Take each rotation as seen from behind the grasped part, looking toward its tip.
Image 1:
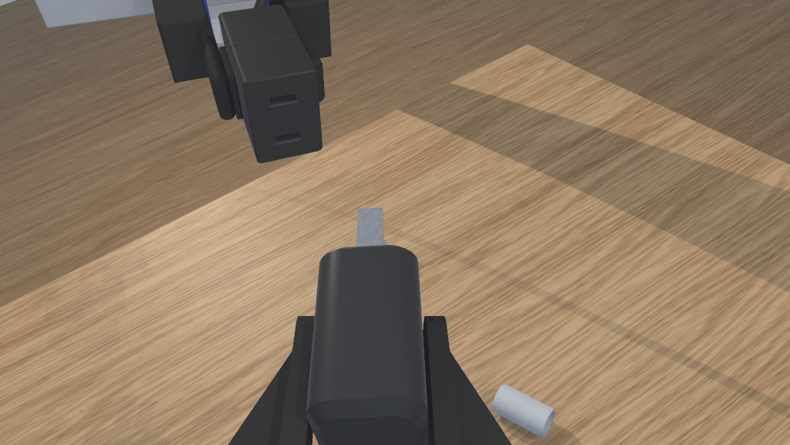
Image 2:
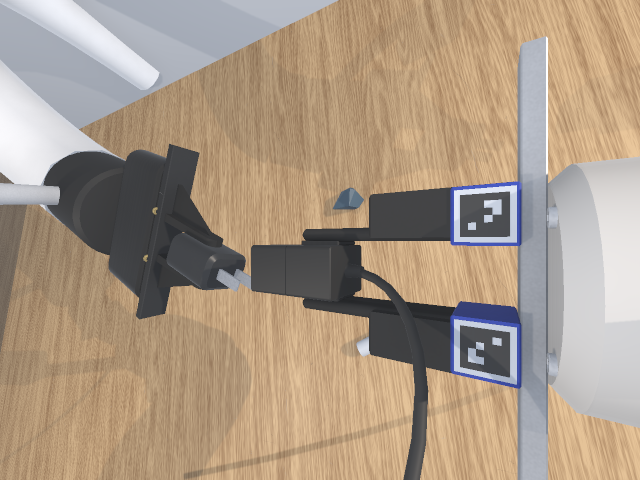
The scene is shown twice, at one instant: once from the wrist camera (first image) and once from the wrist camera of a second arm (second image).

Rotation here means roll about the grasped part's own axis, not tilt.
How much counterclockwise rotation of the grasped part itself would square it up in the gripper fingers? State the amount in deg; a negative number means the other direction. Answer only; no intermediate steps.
-6

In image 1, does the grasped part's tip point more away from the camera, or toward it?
away

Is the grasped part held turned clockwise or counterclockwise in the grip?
counterclockwise
